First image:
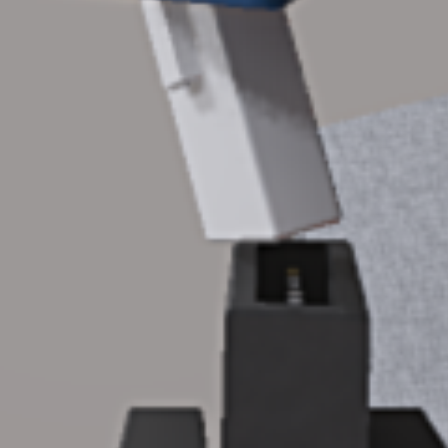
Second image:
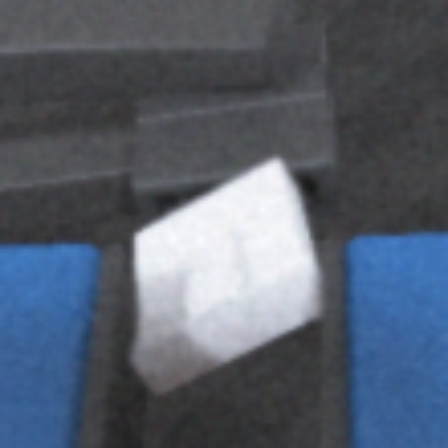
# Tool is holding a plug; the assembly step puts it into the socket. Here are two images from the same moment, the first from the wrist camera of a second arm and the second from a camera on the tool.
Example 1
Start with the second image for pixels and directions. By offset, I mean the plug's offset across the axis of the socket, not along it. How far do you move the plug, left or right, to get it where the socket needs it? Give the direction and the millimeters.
2.2 mm right
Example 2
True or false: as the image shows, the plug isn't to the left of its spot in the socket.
False
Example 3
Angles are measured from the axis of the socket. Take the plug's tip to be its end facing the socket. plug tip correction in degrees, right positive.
4.7
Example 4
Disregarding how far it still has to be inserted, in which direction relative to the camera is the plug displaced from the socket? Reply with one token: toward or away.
toward
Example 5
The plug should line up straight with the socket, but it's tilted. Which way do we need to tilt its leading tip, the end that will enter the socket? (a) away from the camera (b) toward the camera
b
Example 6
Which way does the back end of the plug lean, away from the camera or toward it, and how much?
Toward the camera, 18.5 degrees.
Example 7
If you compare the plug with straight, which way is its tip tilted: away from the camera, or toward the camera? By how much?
Away from the camera, 18.5 degrees
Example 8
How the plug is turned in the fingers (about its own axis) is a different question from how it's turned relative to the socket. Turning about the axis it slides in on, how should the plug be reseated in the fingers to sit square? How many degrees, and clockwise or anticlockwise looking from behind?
25.1 degrees clockwise
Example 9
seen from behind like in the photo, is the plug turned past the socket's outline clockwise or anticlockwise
anticlockwise
